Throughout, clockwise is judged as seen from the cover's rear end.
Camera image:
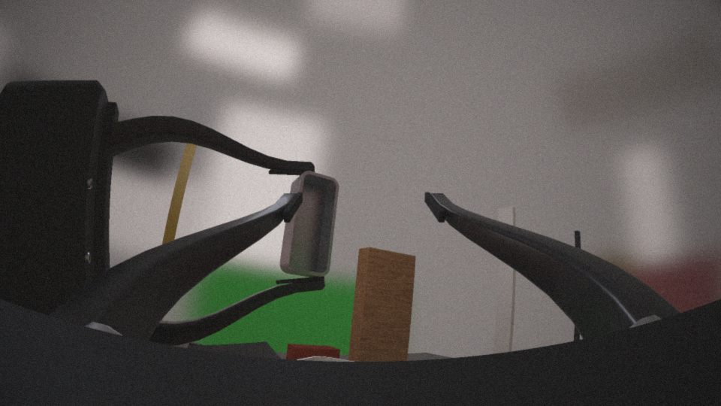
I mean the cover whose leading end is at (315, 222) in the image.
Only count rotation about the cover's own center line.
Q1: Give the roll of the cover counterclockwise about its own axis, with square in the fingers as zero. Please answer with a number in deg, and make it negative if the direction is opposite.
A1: 13

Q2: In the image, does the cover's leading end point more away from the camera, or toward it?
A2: Toward
